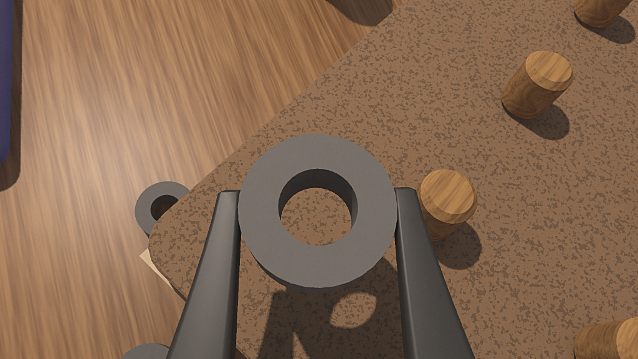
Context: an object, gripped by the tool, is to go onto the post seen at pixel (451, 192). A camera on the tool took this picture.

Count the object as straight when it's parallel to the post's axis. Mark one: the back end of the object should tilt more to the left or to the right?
right

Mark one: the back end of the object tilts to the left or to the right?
left

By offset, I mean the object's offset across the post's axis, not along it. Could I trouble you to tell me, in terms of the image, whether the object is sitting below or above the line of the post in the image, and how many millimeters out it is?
Below, 12.3 mm

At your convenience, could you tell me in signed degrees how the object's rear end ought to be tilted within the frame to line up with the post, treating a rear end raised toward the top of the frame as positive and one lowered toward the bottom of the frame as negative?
+5°

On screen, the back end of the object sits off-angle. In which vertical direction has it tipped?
Down

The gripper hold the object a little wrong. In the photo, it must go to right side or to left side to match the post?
Right side
